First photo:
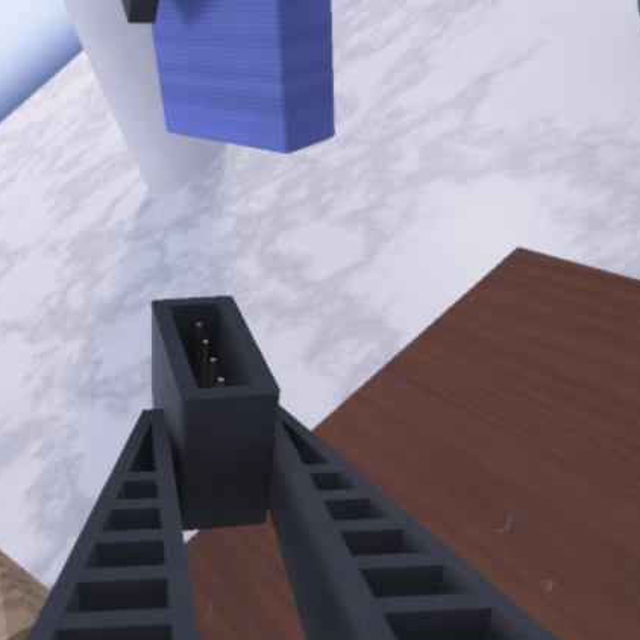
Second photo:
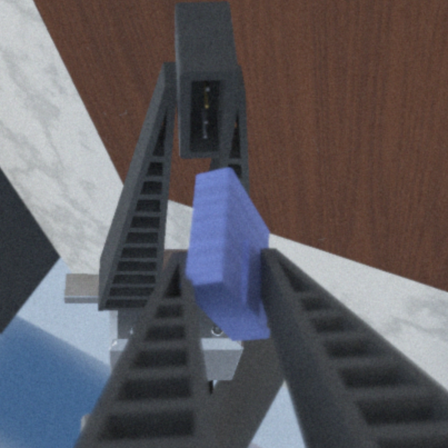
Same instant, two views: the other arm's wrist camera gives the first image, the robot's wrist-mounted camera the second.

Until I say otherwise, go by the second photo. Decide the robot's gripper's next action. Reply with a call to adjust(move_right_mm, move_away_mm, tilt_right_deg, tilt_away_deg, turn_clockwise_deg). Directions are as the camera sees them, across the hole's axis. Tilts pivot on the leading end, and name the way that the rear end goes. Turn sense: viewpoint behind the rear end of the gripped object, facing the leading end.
adjust(-4.9, 3.0, 8, 3, 26)

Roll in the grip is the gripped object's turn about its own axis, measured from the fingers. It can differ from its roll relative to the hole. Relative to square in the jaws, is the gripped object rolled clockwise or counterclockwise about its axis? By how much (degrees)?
counterclockwise, 26°

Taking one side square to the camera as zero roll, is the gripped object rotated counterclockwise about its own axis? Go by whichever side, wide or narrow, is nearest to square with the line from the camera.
yes
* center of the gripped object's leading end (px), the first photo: (244, 134)
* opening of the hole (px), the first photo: (209, 341)
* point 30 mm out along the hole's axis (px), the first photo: (217, 139)
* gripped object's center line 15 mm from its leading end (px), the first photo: (233, 10)
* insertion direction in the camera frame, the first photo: [0.00, 0.81, 0.59]
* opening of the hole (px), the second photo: (206, 119)
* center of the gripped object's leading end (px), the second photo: (235, 205)
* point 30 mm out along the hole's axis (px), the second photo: (215, 215)
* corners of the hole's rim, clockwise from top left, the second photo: (191, 80), (227, 79), (219, 151), (189, 152)
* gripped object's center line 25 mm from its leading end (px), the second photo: (228, 299)
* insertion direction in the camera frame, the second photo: [-0.06, -0.90, 0.42]
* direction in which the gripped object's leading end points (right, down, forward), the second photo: [0.09, -0.88, 0.46]
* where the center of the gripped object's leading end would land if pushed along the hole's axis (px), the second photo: (224, 108)
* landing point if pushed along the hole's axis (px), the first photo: (232, 329)
